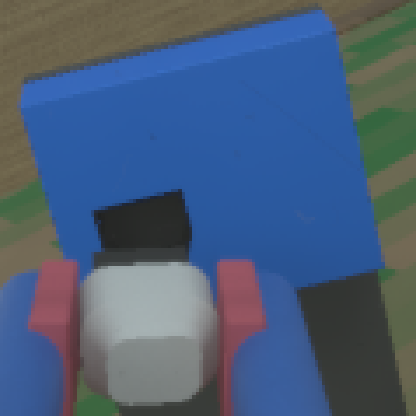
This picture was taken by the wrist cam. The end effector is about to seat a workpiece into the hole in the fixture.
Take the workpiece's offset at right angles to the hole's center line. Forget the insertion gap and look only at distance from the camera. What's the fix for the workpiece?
Move it away from the camera.
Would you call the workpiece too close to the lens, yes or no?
Yes
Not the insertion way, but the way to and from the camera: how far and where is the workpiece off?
3 mm too close to the camera
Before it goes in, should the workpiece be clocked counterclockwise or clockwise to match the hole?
counterclockwise
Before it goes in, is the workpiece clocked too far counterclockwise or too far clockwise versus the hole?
clockwise
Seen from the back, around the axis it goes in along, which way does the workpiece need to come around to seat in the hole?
Counterclockwise
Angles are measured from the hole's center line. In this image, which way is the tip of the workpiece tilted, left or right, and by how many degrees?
Left, 3 degrees
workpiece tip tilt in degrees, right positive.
-3
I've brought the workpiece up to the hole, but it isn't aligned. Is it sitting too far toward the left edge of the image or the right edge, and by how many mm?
The left edge, 2 mm
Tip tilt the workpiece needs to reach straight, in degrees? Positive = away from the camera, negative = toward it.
+5°
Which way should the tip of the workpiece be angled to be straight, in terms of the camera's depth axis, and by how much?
Away from the camera, 5°
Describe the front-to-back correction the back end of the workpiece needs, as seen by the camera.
Leaning toward the camera
